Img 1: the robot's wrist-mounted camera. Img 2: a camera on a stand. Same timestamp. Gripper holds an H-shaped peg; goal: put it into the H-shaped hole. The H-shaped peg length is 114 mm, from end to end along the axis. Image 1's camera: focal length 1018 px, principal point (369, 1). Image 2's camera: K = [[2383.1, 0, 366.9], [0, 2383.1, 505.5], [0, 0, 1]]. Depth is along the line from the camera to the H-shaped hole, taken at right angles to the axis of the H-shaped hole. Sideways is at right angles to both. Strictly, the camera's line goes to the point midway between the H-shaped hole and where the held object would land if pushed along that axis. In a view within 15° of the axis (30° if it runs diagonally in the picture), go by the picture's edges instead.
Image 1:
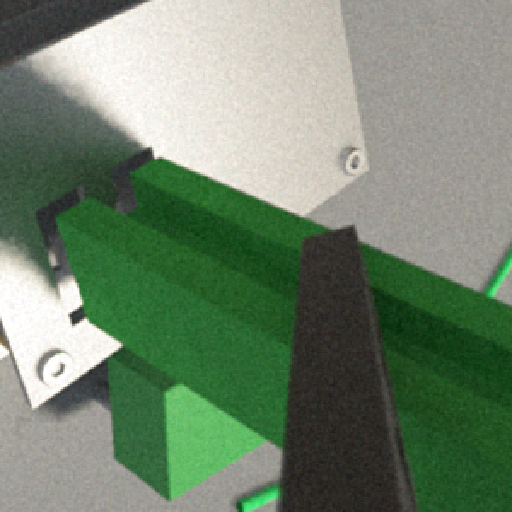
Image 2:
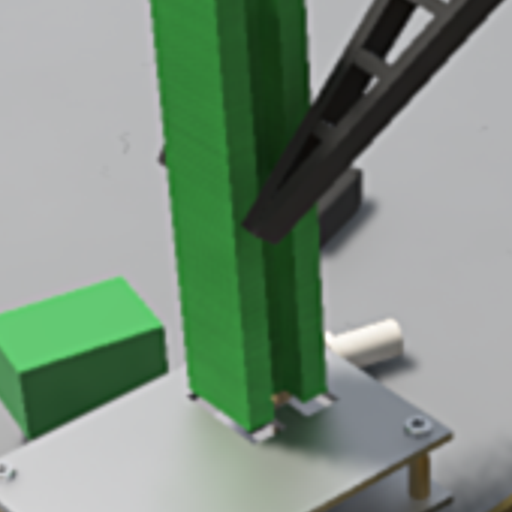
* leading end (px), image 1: (123, 237)
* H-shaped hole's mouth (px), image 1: (112, 234)
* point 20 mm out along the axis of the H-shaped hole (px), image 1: (178, 270)
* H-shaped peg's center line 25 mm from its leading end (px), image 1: (209, 283)
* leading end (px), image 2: (258, 391)
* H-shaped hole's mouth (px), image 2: (262, 397)
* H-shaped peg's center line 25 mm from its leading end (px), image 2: (251, 300)
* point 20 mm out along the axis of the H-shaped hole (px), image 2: (257, 325)
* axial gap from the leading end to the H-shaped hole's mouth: 0.20 cm
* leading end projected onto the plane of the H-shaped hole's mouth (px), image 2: (258, 398)
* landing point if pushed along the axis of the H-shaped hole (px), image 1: (117, 233)
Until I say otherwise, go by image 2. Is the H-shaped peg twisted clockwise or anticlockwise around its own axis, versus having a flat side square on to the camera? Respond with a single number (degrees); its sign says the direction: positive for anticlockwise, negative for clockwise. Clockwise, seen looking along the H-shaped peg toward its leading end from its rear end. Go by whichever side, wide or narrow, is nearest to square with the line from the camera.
36
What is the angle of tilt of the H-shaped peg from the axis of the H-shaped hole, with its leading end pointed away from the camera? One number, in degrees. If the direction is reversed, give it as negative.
0
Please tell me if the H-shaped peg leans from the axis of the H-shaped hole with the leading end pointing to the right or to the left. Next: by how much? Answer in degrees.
0 degrees
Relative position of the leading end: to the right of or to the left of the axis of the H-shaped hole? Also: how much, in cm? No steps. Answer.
0.09 cm left
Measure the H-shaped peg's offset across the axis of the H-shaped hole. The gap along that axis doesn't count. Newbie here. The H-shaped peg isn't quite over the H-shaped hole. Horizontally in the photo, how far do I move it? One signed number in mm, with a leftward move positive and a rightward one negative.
-0.9 mm
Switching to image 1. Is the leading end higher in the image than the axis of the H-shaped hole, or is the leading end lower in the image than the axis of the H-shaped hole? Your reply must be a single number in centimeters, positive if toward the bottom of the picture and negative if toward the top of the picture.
-0.06
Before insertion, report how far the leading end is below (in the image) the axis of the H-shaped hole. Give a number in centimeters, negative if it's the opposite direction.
-0.06
